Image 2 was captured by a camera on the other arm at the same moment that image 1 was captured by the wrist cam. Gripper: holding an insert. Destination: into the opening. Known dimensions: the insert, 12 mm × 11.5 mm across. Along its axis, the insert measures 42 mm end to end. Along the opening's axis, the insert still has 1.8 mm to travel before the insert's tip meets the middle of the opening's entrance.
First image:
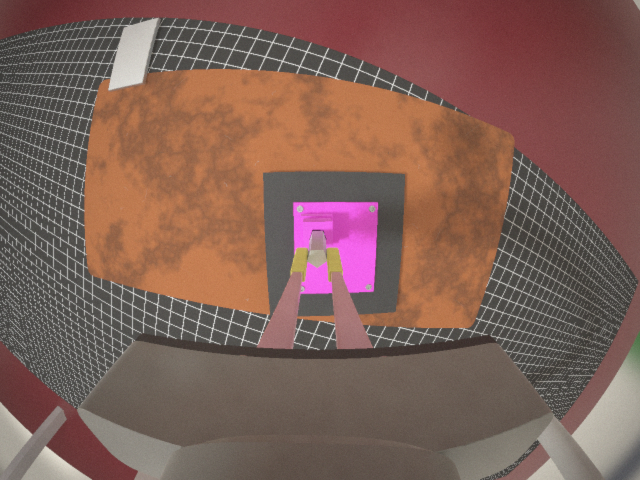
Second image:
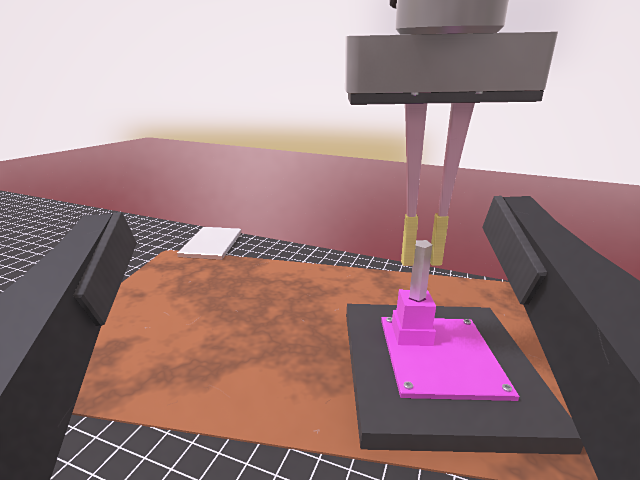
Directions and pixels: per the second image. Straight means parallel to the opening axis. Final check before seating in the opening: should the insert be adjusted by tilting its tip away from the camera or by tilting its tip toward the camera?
It should be adjusted by tilting its tip 5° toward the camera.

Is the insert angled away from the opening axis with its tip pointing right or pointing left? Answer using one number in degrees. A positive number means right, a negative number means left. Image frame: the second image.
1
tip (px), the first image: (317, 237)
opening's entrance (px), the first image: (317, 236)
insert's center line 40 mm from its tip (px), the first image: (317, 256)
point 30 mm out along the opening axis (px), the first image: (319, 246)
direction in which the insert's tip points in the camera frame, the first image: [0.00, -0.29, 0.96]
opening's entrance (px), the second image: (416, 297)
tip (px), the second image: (417, 295)
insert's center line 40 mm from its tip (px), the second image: (422, 246)
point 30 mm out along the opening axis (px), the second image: (422, 260)
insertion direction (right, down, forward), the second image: [-0.03, 0.92, 0.38]
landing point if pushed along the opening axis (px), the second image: (416, 297)
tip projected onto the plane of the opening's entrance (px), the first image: (317, 237)
